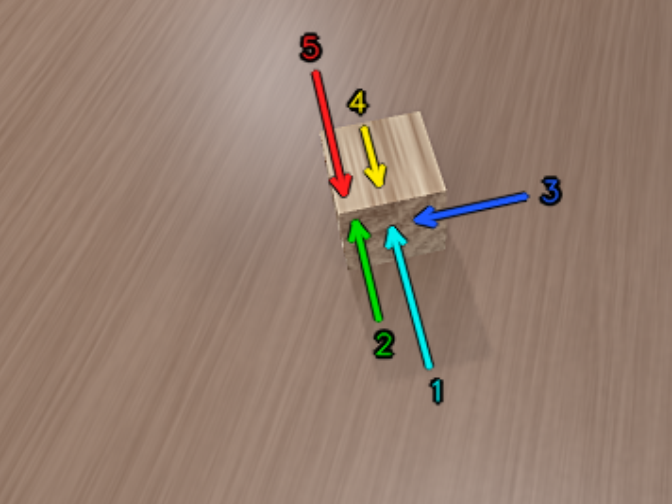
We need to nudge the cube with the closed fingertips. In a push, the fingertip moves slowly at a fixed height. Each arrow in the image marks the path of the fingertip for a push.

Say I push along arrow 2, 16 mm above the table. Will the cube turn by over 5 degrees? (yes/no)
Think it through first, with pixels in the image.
The push goes from (378, 318) to (355, 223).
In the image, it goes mostly up.
The center of mass is at (383, 191). Projected to the push's height, it's at (384, 195).
The push's line passes left of the center of mass.
Pushing up, left of the center of mass, turns it clockwise.
Answer: yes
